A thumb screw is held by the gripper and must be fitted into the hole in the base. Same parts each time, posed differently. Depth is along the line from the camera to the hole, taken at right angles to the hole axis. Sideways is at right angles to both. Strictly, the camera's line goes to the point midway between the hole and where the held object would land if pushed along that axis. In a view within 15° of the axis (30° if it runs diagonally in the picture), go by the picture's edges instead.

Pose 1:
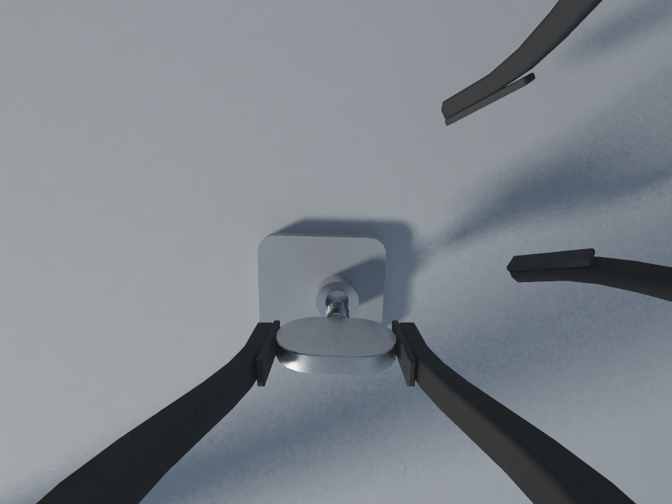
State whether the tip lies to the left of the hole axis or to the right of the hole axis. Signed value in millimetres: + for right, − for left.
0.1
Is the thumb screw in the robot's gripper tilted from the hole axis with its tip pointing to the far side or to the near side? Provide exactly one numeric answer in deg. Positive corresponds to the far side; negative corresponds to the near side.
1

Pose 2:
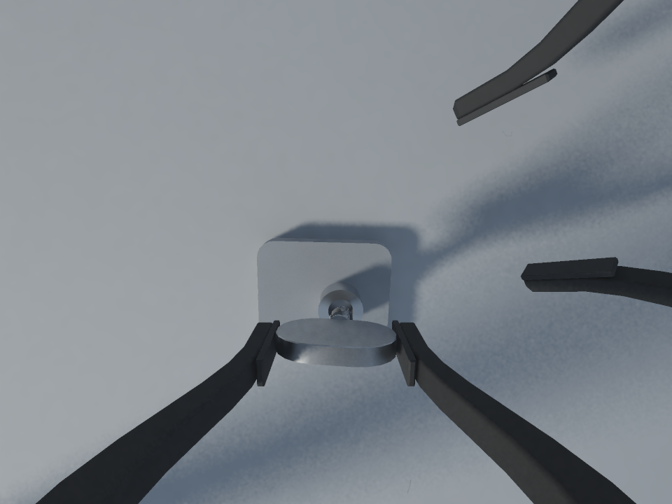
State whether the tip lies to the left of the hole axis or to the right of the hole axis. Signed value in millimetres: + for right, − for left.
0.3
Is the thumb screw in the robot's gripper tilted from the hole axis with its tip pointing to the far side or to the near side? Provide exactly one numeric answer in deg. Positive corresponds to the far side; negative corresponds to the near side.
9

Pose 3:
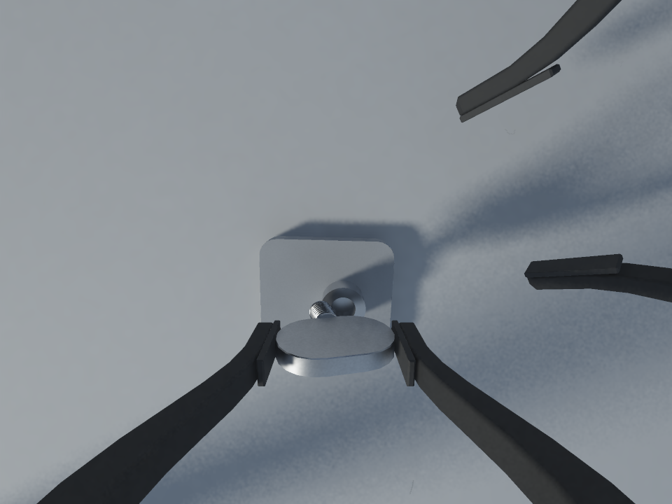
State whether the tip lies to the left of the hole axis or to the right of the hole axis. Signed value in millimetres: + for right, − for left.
-10.0

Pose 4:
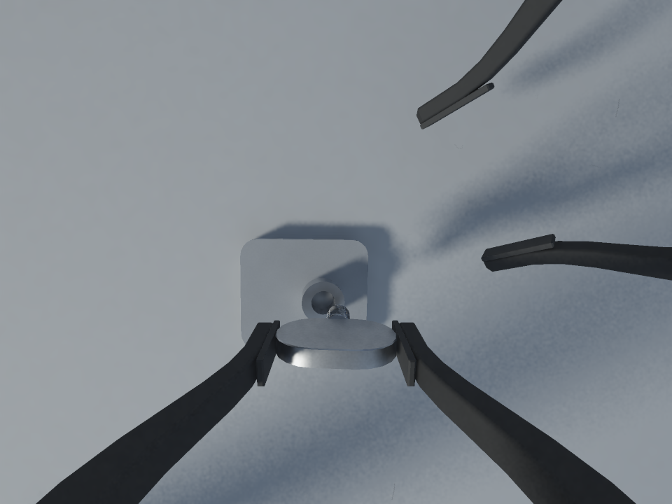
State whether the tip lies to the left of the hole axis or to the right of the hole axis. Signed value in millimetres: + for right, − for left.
4.3

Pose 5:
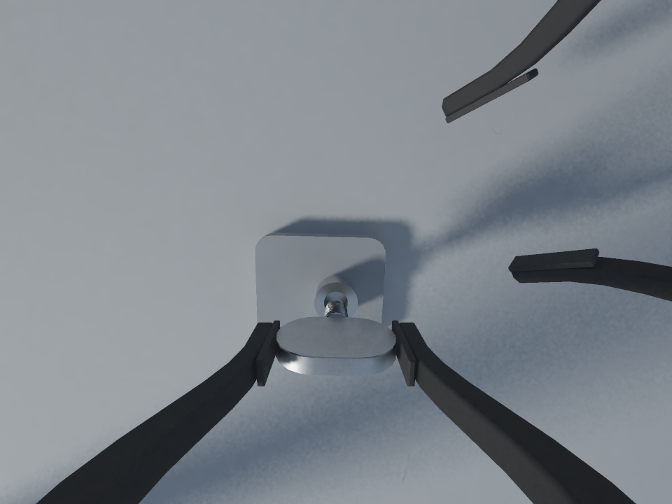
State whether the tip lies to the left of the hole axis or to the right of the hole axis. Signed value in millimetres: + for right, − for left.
0.0
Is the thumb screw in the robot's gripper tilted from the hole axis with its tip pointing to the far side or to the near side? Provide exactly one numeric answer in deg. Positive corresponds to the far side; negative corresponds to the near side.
0

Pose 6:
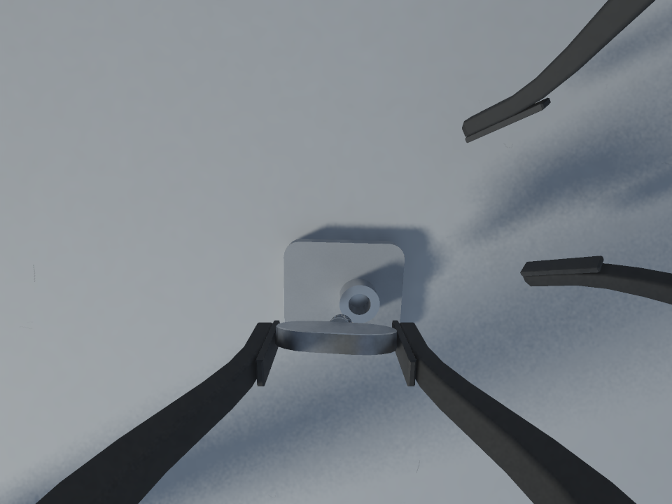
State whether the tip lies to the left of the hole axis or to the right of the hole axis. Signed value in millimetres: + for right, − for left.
-9.6
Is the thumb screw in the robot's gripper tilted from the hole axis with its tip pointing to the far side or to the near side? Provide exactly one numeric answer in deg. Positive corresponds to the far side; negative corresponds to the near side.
19
